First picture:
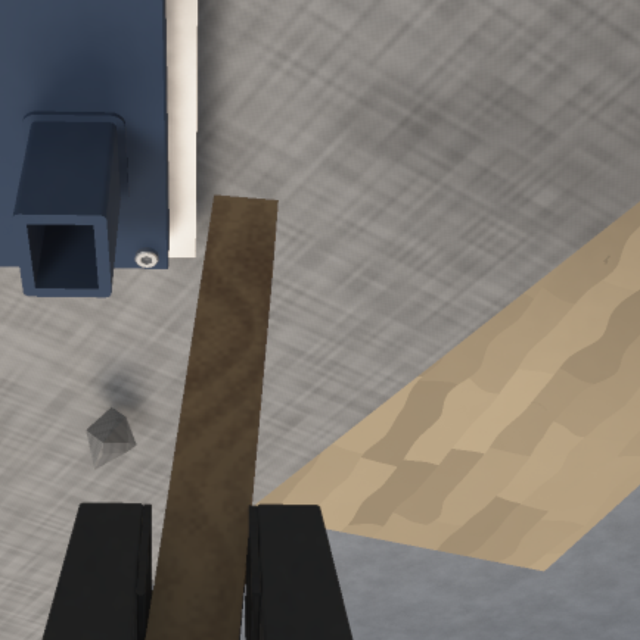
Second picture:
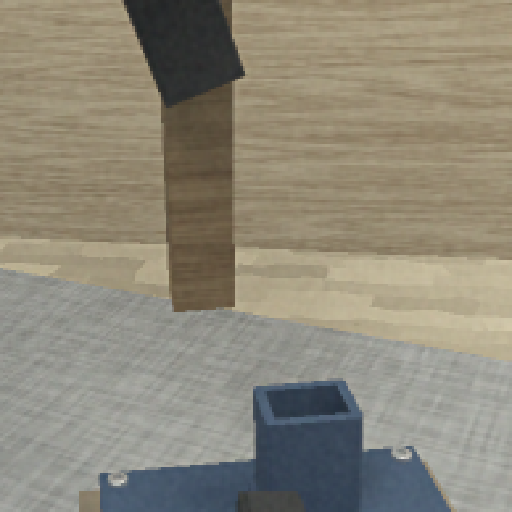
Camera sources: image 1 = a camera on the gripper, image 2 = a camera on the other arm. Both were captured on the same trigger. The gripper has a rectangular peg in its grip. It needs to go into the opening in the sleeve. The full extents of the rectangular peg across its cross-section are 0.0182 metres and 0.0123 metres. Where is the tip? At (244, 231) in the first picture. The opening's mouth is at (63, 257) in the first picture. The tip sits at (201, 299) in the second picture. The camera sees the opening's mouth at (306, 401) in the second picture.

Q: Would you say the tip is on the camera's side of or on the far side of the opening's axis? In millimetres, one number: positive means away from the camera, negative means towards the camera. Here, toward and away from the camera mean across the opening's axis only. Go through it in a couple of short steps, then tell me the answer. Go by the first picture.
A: The first picture: tip at (244, 231), opening at (63, 257)
The second picture: tip at (201, 299), opening at (306, 401)
Let g be the gap along the axis, d the offset away from the first picture's camera, and s the offset to the right in the first picture
s ≈ 36.9 mm
In the first picture it looks -9.7 mm out along the axis: 0.72 g + 0.69 d - 0.07 s = -9.7
In the second picture it looks -31.4 mm across the axis (right is positive): 0.99 d - 0.17 s = -31.4
Solving: g = 14.4 mm, d = -25.4 mm
Answer: -25.4

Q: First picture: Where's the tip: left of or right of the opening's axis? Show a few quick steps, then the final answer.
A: Tip at (244, 231), opening at (63, 257)
Gap along the axis ≈ 14.4 mm
Pushed straight in, it lands at (243, 182)
Its miss has a component of 174.3 px right
Scale that way ≈ 4.72 px/mm
Offset = 174.3 / 4.72 = 36.9 mm
Answer: right

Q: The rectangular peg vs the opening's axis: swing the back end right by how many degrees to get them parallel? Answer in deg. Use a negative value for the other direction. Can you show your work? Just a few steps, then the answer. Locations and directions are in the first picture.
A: Tip at (244, 231)
50 mm back along its center line: (218, 445)
If it were straight, that would be at (249, 446)
The difference has a component of 30.7 px left
At about 6.13 px/mm, that's 30.7 / 6.13 = 5.0 mm
Its back end leans asin(5.0 / 50) = 6° that way, so its tip points right
Answer: 6
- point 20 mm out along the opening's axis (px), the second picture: (307, 336)
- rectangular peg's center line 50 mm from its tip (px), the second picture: (197, 147)
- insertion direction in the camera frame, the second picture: [0.07, 0.93, 0.36]
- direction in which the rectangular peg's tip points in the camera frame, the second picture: [0.06, 0.89, 0.46]
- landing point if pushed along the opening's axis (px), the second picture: (203, 341)

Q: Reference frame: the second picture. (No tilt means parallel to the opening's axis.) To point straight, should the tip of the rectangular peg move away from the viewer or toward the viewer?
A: toward

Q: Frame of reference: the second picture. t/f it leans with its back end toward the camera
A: true

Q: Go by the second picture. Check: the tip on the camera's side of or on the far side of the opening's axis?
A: far side
